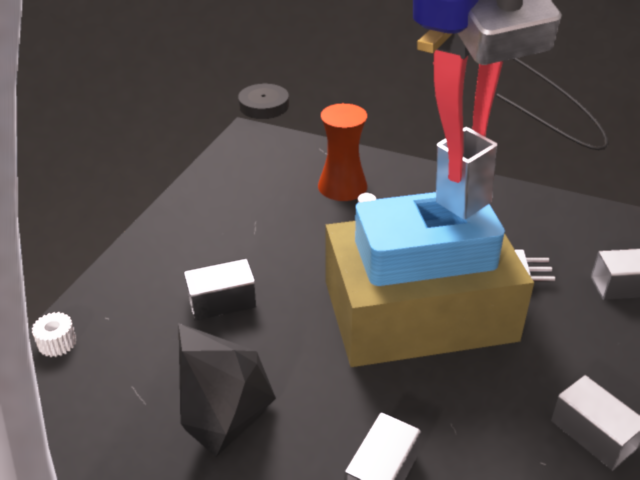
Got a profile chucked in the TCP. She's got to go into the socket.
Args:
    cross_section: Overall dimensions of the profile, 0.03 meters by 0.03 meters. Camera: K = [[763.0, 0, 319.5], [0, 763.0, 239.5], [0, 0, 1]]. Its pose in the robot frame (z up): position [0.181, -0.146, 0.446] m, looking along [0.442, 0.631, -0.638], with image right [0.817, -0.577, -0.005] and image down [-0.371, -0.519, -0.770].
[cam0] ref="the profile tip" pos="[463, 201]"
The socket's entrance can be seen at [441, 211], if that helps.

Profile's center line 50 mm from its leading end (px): [467, 145]
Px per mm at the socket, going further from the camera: 0.8
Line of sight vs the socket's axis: 53°
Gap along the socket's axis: 12.1 mm
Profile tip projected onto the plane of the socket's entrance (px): [461, 214]
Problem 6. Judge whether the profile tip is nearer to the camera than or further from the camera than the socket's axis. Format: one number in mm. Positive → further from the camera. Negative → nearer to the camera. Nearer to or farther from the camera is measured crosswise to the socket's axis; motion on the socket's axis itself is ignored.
-0.6
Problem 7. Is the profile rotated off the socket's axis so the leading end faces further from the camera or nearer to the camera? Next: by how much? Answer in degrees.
Further, 4°
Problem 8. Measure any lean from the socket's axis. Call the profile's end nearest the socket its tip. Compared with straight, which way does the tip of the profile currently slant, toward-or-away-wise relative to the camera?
Away from the camera
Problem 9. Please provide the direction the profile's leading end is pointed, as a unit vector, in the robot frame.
[0.09, 0.00, -1.00]
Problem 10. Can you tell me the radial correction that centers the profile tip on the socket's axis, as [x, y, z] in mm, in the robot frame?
[-9.7, 11.5, 0.0]
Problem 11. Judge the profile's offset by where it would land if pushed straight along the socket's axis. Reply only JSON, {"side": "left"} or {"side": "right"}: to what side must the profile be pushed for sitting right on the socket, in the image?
{"side": "left"}
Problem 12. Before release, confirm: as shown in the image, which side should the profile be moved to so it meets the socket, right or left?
Left
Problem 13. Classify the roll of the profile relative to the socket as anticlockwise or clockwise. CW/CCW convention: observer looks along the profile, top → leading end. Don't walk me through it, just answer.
Anticlockwise
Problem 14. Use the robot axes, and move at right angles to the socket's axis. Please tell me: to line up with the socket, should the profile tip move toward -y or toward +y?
+y
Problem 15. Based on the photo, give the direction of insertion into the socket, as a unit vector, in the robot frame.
[0.00, 0.00, -1.00]
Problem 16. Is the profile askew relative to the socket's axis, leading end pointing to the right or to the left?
Right
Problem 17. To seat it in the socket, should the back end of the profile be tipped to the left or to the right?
right
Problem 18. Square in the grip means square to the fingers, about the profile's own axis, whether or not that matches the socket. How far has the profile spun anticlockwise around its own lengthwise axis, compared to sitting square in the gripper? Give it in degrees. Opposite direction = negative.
-18
